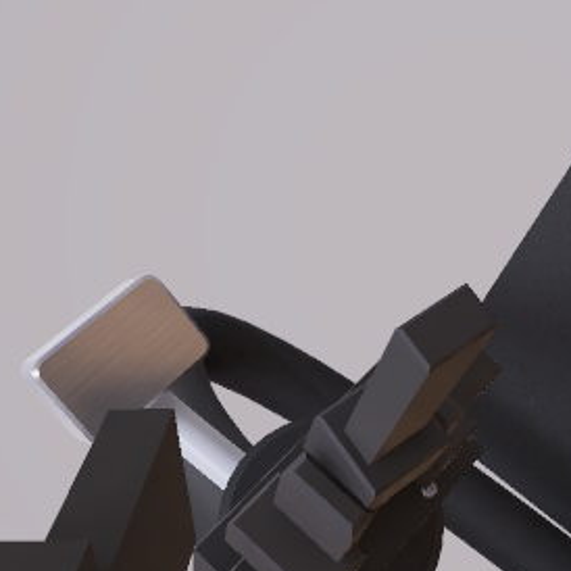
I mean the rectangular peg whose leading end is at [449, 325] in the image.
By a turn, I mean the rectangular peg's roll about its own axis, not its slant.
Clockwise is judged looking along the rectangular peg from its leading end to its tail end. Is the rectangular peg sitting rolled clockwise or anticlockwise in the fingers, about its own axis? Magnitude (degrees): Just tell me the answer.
12° clockwise
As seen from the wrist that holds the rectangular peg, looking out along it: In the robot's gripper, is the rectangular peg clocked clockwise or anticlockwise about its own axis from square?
Anticlockwise
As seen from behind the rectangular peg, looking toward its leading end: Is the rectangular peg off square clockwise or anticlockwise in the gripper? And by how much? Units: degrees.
12° anticlockwise
